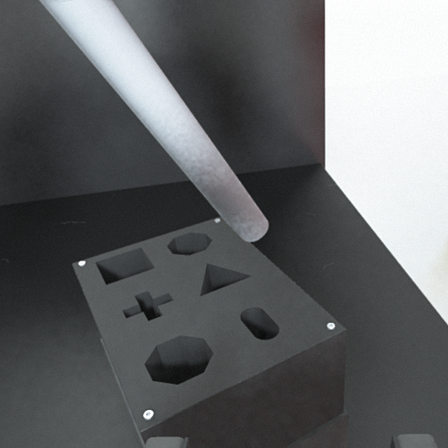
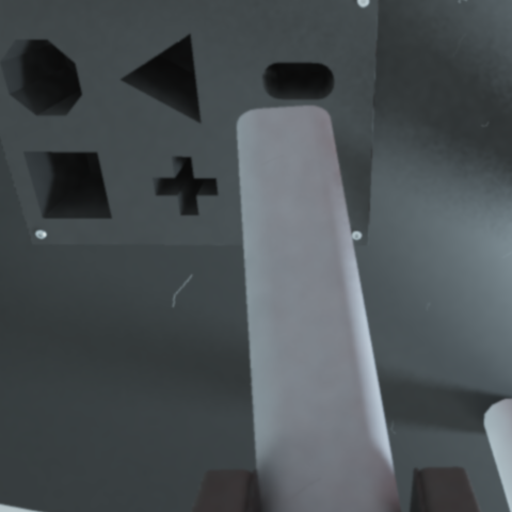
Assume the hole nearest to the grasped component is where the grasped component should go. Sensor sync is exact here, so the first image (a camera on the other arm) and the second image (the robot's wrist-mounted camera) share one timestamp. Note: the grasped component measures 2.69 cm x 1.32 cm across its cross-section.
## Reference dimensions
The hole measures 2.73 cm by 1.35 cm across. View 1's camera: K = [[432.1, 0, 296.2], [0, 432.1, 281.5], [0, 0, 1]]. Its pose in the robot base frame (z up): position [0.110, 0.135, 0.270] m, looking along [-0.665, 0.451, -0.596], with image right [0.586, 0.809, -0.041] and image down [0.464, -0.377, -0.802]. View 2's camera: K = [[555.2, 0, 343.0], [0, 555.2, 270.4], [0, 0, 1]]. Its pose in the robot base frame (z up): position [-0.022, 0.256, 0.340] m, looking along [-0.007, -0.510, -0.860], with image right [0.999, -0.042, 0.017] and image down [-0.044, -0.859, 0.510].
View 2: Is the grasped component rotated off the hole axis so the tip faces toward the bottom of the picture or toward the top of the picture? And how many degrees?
28° up
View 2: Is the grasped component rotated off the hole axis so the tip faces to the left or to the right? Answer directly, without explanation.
left
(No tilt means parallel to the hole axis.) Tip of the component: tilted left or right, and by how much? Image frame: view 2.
Left by 7°
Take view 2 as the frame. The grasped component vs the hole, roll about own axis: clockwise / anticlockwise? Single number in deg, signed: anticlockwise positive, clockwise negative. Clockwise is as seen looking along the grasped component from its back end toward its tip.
1
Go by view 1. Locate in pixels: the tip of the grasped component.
[245, 220]
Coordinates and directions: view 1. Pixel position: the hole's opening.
[259, 322]
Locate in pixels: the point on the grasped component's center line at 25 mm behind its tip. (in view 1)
[216, 182]
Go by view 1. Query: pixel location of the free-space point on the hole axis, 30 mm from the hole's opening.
[253, 275]
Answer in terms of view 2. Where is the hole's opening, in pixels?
[298, 81]
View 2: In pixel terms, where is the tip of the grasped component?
[284, 124]
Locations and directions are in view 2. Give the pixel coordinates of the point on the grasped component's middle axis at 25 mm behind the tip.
[292, 192]
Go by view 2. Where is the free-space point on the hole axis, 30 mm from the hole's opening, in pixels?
[293, 100]
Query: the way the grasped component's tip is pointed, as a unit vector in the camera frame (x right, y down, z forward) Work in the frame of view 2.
[-0.14, -0.85, 0.51]
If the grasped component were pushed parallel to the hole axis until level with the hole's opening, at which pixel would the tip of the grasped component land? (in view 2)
[295, 81]
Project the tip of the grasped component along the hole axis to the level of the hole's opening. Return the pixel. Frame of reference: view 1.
[258, 321]
